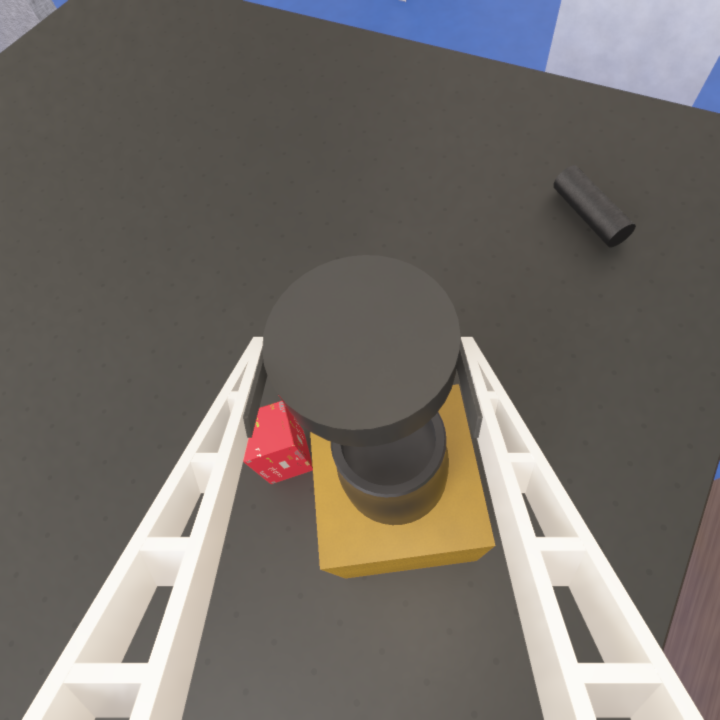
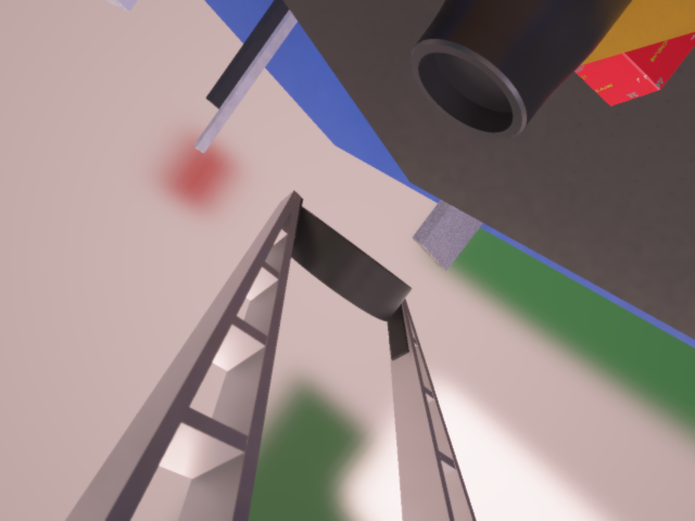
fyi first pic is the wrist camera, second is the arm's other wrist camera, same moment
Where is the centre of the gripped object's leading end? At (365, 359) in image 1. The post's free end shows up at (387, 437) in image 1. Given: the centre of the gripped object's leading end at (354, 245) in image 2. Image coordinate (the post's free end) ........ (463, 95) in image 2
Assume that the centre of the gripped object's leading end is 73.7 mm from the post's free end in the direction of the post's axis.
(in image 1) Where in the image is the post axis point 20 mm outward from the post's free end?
(384, 423)
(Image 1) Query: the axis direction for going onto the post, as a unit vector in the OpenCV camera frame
[0.11, 0.45, 0.89]
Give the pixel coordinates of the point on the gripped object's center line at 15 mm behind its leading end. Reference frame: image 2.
(333, 273)
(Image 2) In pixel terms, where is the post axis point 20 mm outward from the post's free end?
(432, 136)
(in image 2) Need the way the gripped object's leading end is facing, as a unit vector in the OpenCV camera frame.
[0.60, -0.80, -0.05]
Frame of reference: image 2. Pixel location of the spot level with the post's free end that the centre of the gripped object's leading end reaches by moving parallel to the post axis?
(461, 101)
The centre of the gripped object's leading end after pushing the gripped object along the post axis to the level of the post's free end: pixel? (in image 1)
(381, 429)
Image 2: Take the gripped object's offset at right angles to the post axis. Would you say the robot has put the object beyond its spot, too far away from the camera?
Yes
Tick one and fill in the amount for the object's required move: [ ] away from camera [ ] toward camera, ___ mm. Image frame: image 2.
Toward camera, 5 mm
